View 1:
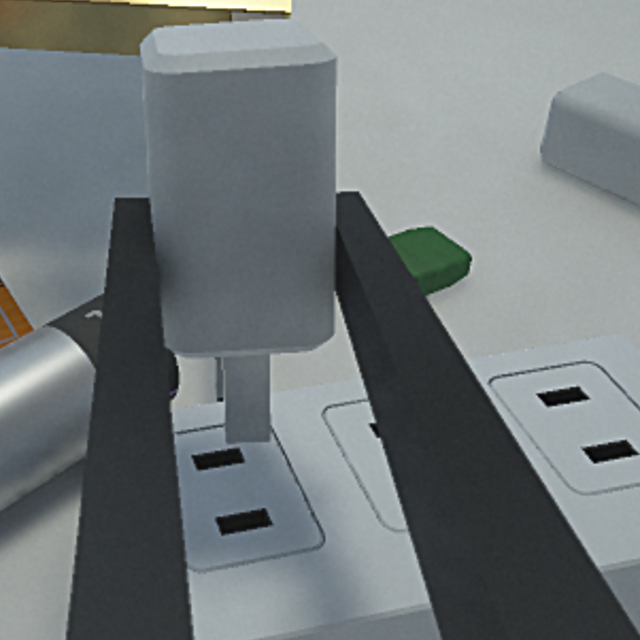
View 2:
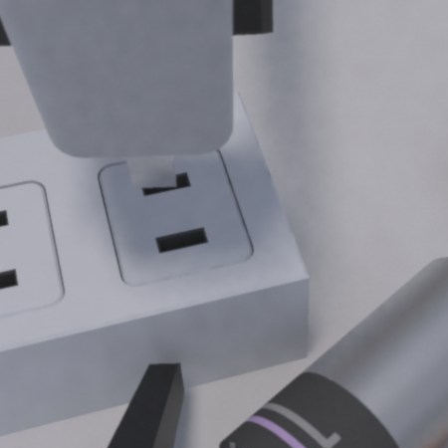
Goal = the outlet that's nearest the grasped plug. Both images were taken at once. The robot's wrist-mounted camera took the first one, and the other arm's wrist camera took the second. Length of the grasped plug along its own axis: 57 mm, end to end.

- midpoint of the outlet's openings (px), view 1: (230, 489)
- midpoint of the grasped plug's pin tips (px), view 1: (242, 417)
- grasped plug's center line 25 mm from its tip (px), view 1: (237, 262)
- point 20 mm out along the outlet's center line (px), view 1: (236, 395)
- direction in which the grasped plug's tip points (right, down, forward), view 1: [0.07, 0.94, 0.33]
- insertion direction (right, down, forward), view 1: [0.03, 0.84, 0.54]
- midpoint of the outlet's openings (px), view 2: (173, 211)
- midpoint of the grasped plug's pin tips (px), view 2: (153, 146)
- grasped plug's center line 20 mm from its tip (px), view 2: (138, 62)
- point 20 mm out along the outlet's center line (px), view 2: (156, 121)
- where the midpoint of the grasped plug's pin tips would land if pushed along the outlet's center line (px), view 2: (167, 213)
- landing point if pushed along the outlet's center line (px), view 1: (237, 487)

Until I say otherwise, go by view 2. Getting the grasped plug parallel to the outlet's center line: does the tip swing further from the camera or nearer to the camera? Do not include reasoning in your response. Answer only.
nearer

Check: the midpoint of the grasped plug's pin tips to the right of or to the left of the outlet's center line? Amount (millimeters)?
left, 1.1 mm

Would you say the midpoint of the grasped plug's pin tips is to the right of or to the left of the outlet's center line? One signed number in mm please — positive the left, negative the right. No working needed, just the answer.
+1.1

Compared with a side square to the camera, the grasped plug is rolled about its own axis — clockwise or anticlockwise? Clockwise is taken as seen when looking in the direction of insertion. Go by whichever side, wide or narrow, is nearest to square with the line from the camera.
clockwise

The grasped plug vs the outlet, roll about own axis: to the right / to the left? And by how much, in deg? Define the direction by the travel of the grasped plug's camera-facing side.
left, 11.3°

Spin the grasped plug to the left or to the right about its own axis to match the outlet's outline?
right

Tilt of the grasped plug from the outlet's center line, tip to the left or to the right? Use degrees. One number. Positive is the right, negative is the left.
-0.6

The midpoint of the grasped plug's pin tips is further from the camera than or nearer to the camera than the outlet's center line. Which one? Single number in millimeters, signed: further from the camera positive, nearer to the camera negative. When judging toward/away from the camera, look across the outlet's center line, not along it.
-0.1

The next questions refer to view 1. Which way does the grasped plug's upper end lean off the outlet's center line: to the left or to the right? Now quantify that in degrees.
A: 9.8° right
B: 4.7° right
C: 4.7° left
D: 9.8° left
C

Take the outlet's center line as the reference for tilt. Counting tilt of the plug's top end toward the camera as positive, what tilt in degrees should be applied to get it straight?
13.1°

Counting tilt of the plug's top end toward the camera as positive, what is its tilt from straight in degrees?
-13.1°
